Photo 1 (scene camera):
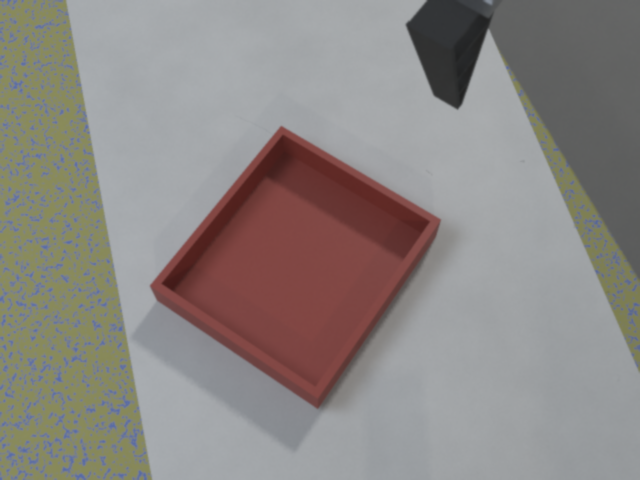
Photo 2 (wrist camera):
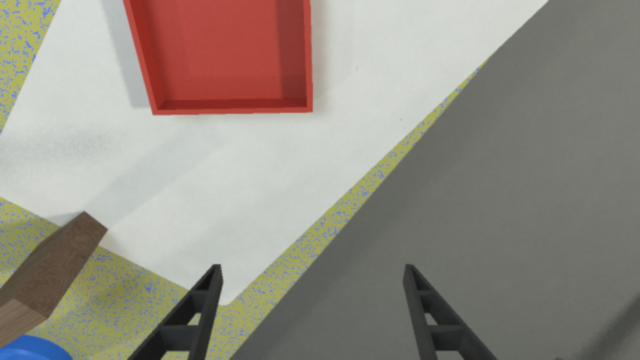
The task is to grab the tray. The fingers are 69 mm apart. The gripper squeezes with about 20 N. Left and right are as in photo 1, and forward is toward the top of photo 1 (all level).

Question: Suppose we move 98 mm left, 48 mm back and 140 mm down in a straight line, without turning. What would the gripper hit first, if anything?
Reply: Nothing
